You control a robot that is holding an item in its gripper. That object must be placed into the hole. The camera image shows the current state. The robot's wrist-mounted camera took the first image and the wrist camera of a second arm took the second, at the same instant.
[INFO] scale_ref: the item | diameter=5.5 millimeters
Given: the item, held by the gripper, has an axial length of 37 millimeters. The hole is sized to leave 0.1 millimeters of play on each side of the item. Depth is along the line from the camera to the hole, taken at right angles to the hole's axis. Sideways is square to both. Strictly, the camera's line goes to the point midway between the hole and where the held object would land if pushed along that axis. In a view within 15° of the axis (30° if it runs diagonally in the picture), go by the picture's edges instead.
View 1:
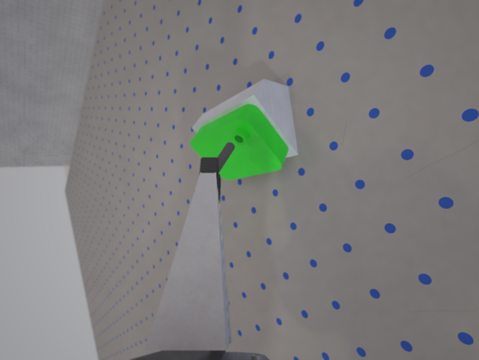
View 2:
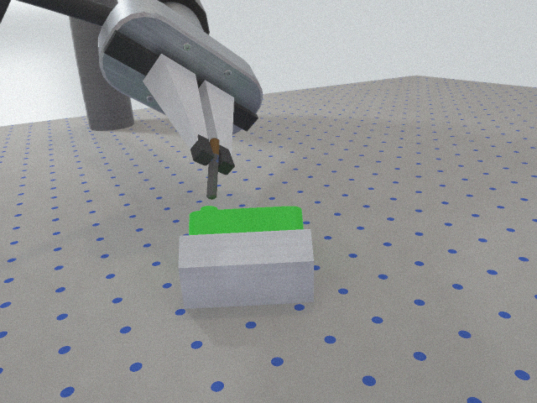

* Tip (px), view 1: x=231, y=144
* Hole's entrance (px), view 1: x=238, y=139
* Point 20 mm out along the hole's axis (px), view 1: x=223, y=164
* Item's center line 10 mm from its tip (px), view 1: x=223, y=157
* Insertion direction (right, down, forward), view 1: [0.41, -0.76, 0.50]
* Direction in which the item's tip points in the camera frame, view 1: [0.44, -0.76, 0.47]
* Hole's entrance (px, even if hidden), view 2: x=209, y=209
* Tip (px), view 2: x=211, y=198
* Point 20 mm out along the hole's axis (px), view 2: x=209, y=175
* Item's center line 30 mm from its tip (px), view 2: x=214, y=149
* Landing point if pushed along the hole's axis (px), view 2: x=211, y=207
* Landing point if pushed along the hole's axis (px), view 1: x=235, y=138
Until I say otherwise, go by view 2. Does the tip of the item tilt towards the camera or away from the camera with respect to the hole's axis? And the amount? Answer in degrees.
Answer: Away, 1 degree
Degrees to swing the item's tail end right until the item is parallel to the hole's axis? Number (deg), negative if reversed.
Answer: -3
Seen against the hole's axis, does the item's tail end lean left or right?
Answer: Right
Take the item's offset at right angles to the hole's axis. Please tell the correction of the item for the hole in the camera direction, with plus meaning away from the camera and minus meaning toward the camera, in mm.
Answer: +2 mm
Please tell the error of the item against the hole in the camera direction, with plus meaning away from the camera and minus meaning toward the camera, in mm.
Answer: -2 mm
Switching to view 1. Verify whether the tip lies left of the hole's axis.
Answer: Yes
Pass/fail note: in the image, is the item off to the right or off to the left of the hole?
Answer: Off to the left
